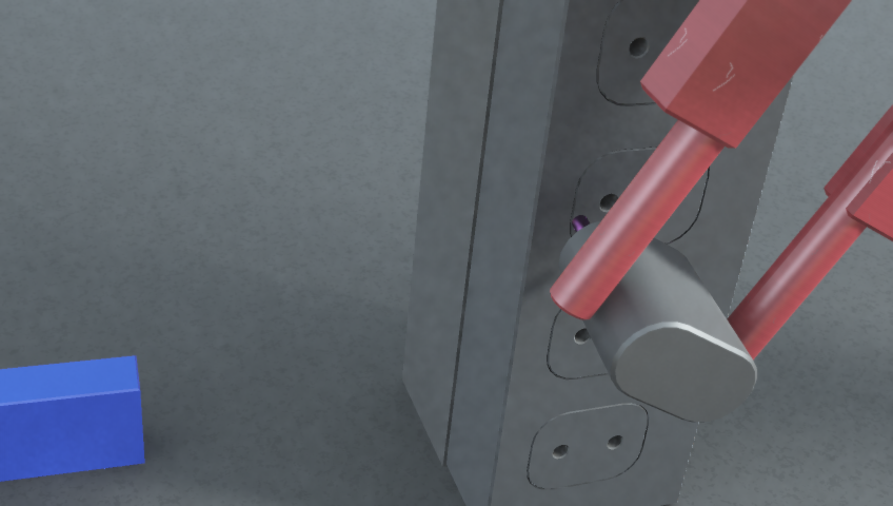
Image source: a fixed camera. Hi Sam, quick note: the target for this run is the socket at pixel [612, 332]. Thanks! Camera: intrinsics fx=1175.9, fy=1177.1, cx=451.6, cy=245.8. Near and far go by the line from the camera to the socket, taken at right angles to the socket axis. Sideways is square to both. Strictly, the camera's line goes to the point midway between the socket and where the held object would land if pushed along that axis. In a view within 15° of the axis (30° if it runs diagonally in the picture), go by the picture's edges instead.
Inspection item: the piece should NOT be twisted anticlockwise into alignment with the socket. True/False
False
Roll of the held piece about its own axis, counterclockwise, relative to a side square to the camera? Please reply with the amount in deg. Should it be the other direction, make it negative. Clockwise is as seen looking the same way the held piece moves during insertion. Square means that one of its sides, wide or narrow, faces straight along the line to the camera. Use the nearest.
27
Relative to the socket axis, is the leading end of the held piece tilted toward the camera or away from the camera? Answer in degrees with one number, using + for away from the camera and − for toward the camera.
4
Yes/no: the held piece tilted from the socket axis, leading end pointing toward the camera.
no
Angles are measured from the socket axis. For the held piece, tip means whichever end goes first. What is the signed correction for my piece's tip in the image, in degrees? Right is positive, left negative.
-6°
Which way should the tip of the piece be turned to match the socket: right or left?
Left
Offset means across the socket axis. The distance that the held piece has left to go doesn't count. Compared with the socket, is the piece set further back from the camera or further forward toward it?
Further forward
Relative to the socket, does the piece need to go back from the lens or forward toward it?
Back from the lens, 40 mm.
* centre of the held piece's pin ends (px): (606, 234)
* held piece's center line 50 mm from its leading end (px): (672, 351)
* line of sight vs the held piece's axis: 39 degrees
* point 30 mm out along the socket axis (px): (659, 396)
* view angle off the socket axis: 47 degrees
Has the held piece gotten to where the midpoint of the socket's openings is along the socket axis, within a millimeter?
no
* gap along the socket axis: 8 mm
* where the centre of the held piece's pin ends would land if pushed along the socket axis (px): (593, 219)
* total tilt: 7 degrees
